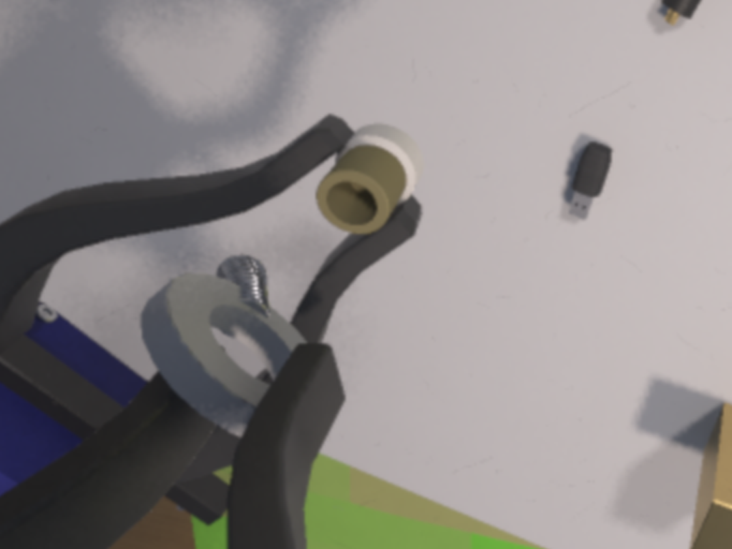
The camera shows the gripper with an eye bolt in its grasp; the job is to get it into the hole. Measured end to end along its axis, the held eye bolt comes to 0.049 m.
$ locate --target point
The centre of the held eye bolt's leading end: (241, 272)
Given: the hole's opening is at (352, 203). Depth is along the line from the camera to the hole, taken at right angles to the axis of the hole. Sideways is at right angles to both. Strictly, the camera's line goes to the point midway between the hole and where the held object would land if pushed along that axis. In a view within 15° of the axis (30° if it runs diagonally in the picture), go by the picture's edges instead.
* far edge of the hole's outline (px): (338, 219)
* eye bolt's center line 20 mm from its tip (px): (243, 324)
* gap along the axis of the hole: 2 mm
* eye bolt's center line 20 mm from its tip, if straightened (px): (192, 328)
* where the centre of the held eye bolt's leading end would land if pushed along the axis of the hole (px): (245, 267)
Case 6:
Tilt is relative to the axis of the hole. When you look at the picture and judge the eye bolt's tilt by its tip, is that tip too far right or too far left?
The tip is too far left.
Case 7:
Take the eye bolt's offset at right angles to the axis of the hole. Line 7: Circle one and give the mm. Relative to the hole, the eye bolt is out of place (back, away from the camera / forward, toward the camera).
Back, away from the camera, 30 mm
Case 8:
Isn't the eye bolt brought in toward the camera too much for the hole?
No
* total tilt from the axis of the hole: 26 deg
